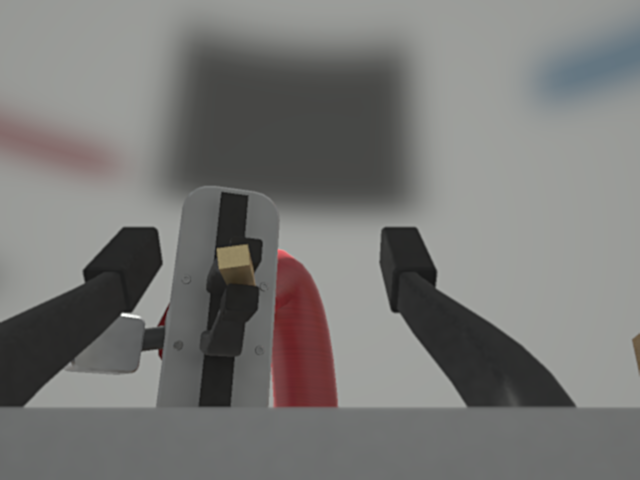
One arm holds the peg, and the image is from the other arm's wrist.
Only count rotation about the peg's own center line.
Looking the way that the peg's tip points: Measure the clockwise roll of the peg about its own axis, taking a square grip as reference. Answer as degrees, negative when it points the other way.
11

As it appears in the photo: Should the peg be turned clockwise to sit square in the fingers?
Yes
